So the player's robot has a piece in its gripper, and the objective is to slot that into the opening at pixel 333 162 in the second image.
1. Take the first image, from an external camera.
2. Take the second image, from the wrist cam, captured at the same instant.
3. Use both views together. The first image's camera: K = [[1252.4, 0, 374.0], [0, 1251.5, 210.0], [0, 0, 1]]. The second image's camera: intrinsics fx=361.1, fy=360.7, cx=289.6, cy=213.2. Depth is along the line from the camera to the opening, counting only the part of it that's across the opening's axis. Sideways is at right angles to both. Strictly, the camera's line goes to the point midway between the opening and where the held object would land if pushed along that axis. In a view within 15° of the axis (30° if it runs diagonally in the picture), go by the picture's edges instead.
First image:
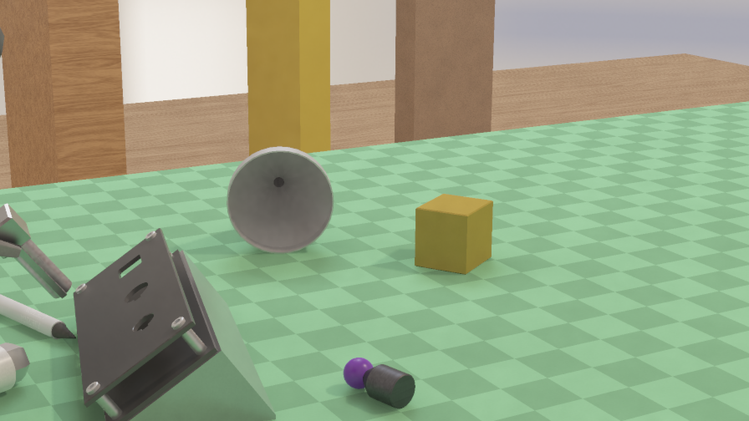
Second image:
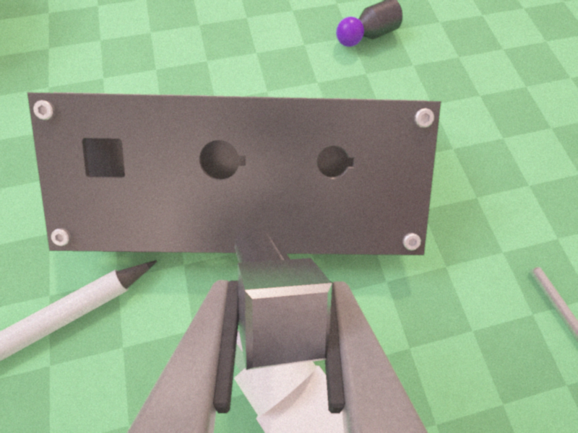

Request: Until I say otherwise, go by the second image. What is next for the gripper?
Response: Tilt the piece's rear end 12.4 degrees to the left, pivoting on its tip. Move the piece 25 mm to the right and 20 mm toward the top of the picture. Then slide it straight in.
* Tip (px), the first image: (62, 289)
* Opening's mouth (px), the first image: (143, 322)
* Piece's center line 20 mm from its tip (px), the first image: (32, 258)
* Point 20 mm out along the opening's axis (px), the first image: (113, 287)
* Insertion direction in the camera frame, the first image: [0.55, 0.75, 0.37]
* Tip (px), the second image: (253, 244)
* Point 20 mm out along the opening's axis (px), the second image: (342, 168)
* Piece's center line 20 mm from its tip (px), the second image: (265, 272)
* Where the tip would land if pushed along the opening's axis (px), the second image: (259, 221)
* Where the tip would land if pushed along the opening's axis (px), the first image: (99, 331)
